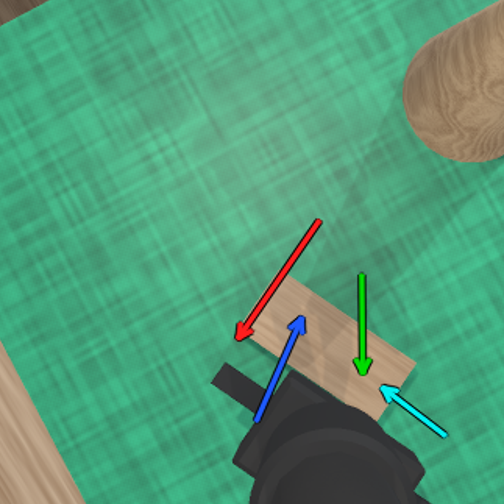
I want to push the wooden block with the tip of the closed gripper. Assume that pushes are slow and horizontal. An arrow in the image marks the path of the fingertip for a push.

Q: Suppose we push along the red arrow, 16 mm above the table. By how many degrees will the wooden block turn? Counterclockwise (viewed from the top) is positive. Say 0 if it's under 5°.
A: 43
